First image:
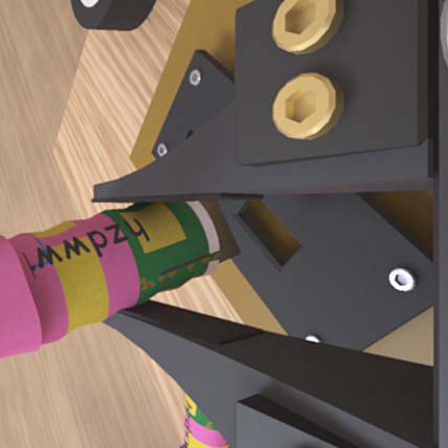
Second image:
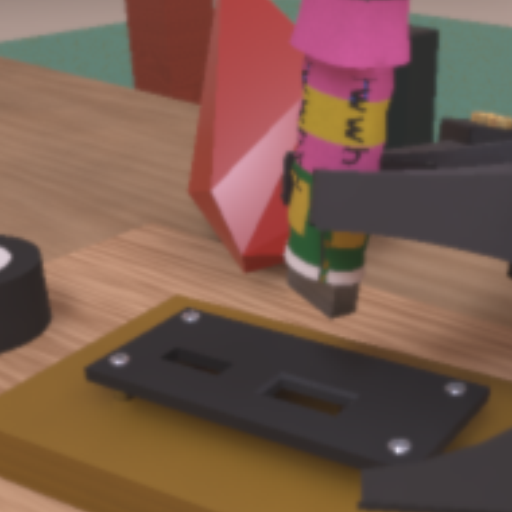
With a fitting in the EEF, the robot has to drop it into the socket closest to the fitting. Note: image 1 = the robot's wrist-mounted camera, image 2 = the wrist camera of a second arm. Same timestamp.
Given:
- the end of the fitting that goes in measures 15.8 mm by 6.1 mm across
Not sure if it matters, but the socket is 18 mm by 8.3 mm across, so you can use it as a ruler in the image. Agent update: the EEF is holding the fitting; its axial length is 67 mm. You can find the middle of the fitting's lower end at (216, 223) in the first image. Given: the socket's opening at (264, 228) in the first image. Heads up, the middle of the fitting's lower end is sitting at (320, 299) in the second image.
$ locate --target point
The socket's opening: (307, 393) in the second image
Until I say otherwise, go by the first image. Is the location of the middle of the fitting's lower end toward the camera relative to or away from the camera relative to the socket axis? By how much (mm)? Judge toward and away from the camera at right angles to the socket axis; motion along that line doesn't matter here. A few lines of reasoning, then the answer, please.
The first image: tip at (216, 223), socket at (264, 228)
The second image: tip at (320, 299), socket at (307, 393)
Let g be the gap along the axis, d the offset away from the first image's camera, and s the offset downward in the first image
s ≈ -3.4 mm
In the first image it looks 9.0 mm out along the axis: 0.68 g + 0.74 d + 0.02 s = 9.0
In the second image it looks 18.8 mm out along the axis: 0.87 g - 0.21 d - 0.45 s = 18.8
Solving: g = 18.7 mm, d = -4.9 mm
Answer: Toward, 4.9 mm

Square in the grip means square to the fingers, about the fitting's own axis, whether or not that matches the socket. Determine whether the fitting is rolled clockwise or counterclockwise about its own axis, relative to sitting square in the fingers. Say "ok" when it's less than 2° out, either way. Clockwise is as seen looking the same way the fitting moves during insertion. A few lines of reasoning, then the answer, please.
Across its tip, its midline runs from (201, 192) to (231, 255)
Square in the fingers, that would run from (210, 189) to (221, 256)
So it's rolled about 21° counterclockwise
Answer: Counterclockwise

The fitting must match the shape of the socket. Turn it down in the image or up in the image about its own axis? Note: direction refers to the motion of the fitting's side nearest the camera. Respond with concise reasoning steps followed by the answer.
Across its tip, its midline runs from (201, 192) to (231, 255)
Matched to the socket, that would run from (194, 199) to (240, 248)
So it's rolled about 24° down in the image
Answer: Up

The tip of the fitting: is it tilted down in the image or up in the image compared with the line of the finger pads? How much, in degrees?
Up, 13°

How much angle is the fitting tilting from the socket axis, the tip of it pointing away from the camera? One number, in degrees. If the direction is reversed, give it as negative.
4

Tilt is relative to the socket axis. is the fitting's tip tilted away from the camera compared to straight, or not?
yes

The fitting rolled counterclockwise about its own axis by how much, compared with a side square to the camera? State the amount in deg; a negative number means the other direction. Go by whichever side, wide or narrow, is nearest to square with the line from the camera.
4

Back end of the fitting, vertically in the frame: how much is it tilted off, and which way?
6°, down

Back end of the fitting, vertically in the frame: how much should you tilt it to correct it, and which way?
6°, up

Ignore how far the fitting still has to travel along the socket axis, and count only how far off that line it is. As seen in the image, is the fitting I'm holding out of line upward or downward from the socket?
upward

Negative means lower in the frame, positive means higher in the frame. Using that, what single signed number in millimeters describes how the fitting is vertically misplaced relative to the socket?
+3.4 mm

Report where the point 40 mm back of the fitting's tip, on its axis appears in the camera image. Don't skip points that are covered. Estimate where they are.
(55, 279)

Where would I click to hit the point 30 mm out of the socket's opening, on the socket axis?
(164, 249)

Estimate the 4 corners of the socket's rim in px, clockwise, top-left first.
(250, 191), (299, 246), (279, 268), (234, 213)

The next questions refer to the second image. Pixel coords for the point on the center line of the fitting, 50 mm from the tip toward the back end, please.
(351, 38)

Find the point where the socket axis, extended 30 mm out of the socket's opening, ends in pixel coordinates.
(305, 256)

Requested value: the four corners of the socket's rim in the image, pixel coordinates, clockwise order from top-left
(260, 391), (281, 374), (354, 395), (334, 413)

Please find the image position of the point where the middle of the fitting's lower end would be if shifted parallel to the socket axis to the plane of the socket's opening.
(321, 381)

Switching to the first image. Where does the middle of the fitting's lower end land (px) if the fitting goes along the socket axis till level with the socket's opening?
(277, 211)

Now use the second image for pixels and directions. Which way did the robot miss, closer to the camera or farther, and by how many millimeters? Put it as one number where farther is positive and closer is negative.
+5.2 mm

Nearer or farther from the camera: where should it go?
nearer
